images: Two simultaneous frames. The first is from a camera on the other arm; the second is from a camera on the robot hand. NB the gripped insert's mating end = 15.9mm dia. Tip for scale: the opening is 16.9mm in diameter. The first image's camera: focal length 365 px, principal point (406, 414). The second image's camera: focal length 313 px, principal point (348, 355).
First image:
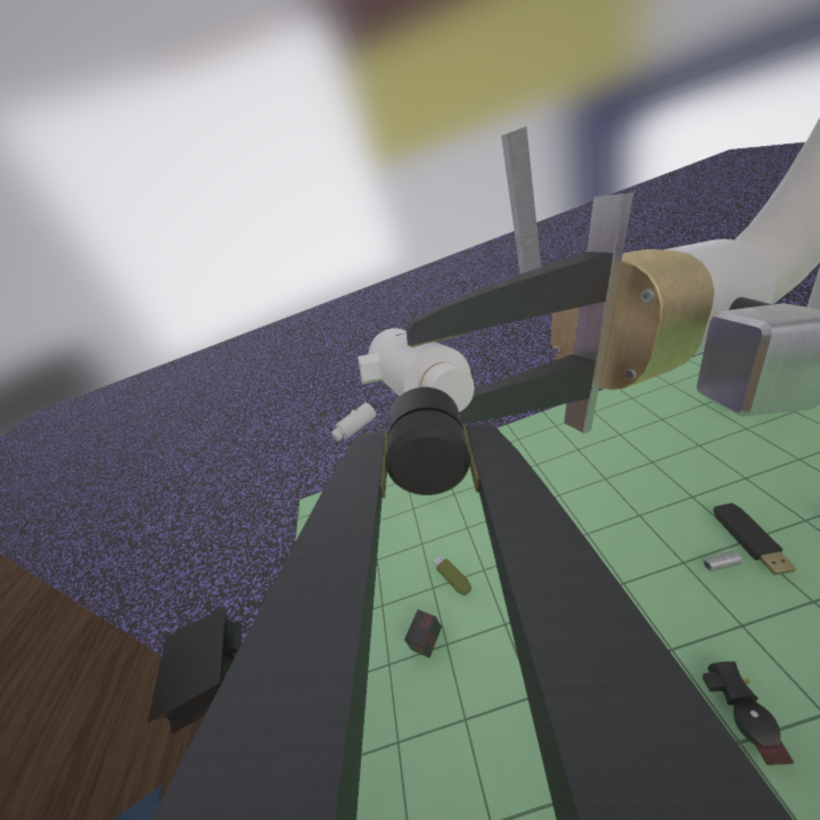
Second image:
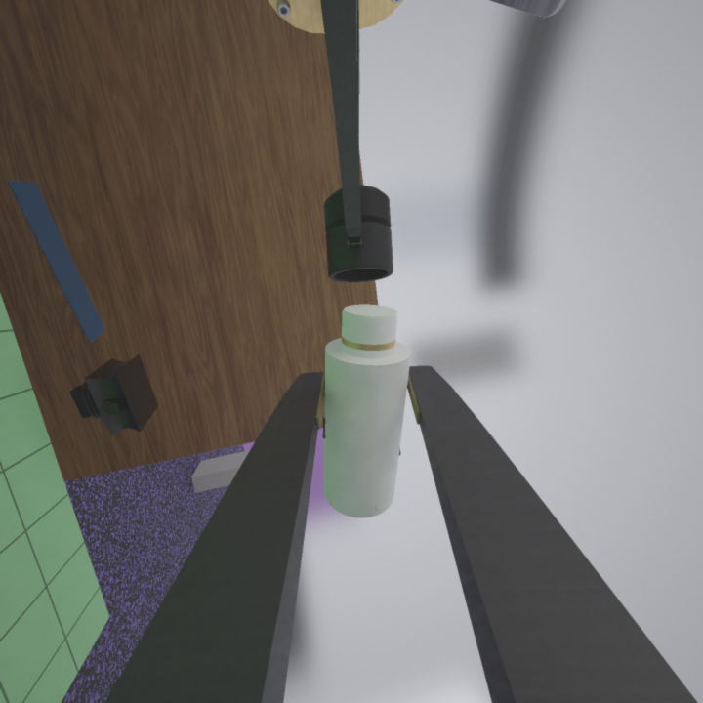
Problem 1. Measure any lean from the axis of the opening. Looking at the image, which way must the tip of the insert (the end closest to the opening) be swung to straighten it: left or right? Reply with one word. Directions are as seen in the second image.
left
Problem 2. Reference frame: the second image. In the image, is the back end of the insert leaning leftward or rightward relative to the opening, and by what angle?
Leftward, 7°
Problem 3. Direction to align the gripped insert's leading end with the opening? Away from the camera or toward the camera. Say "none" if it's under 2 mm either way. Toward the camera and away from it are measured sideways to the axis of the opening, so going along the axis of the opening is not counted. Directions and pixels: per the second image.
away
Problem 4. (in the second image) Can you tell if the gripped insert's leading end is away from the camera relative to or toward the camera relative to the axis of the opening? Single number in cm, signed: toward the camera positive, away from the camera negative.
0.98
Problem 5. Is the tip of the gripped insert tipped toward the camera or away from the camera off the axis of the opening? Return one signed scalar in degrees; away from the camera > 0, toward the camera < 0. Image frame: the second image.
-20
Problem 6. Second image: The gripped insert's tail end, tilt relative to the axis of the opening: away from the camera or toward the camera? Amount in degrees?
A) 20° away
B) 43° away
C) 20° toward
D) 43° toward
A
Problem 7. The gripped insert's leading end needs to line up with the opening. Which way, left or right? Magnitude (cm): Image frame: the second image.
0.22 cm left
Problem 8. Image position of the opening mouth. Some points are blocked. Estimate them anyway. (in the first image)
(424, 418)
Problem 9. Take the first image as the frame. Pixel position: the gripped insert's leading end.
(453, 392)
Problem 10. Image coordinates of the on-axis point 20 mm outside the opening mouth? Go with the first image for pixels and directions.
(422, 389)
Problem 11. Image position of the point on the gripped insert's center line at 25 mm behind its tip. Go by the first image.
(424, 374)
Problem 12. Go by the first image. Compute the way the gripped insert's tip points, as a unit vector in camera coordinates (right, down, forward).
[0.32, 0.32, -0.89]
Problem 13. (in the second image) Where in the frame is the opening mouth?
(360, 275)
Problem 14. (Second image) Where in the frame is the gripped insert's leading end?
(370, 309)
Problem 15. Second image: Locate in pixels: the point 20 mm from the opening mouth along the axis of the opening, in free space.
(364, 338)
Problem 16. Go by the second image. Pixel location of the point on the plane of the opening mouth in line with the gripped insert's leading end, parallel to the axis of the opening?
(367, 267)
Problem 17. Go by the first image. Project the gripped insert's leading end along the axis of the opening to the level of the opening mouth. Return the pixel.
(457, 409)
